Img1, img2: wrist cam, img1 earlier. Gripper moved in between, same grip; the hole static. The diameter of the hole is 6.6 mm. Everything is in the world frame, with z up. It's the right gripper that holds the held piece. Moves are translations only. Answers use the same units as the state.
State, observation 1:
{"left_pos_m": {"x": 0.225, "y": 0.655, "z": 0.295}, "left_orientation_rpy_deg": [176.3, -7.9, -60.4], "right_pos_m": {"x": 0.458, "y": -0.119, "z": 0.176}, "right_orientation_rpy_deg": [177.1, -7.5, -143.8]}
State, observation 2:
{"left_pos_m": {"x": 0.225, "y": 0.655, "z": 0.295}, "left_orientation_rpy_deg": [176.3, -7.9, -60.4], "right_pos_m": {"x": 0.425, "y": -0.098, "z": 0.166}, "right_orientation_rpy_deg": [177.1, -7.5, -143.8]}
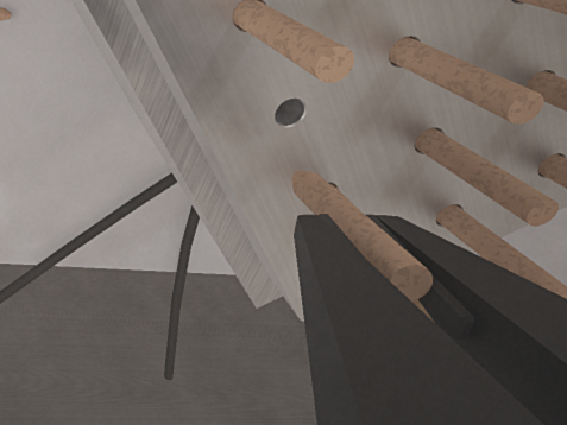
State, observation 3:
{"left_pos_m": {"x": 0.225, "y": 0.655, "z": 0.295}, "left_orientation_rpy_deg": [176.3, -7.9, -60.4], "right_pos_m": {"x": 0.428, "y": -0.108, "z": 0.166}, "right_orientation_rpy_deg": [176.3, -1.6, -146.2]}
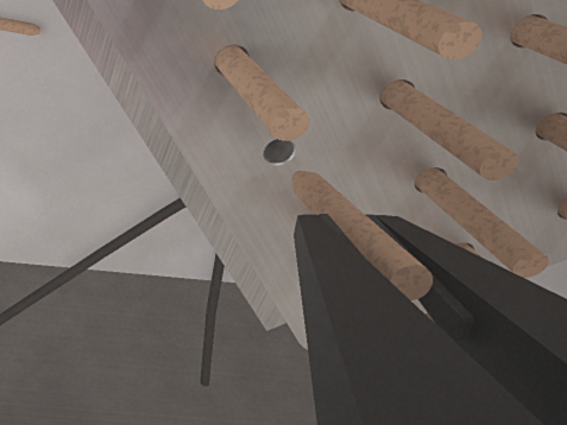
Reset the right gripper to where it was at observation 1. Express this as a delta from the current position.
{"x": 0.030, "y": -0.011, "z": 0.010}

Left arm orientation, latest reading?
[176.3, -7.9, -60.4]

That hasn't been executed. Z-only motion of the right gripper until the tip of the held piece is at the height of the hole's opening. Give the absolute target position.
{"x": 0.428, "y": -0.108, "z": 0.156}

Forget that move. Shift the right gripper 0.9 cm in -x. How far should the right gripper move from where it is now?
{"x": -0.009, "y": 0.000, "z": 0.000}
